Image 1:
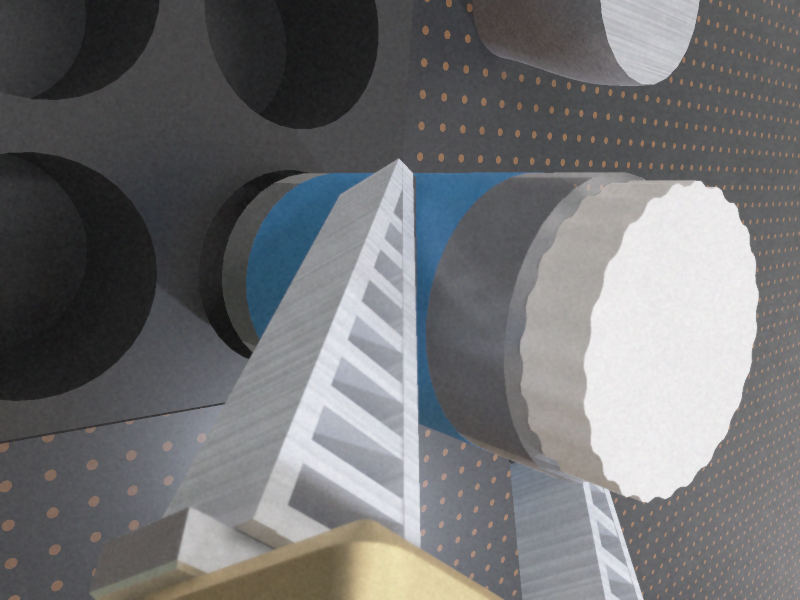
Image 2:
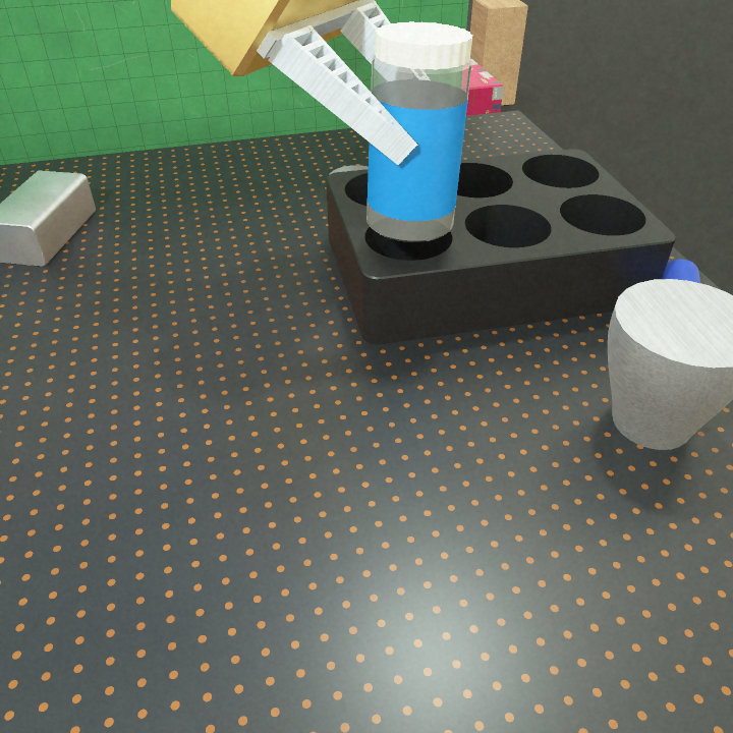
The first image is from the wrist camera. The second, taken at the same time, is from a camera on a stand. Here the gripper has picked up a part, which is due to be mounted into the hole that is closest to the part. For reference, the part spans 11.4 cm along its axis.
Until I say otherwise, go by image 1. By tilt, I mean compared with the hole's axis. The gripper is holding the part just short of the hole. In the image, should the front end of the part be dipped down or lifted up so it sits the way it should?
up
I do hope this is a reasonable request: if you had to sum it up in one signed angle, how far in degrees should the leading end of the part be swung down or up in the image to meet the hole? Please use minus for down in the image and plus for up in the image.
+2°
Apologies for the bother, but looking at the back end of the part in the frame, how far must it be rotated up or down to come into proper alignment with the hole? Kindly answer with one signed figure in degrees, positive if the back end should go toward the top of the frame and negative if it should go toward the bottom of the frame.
-2°
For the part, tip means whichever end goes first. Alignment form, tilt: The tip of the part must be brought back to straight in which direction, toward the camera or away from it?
The tip must be brought back 3° toward the camera.
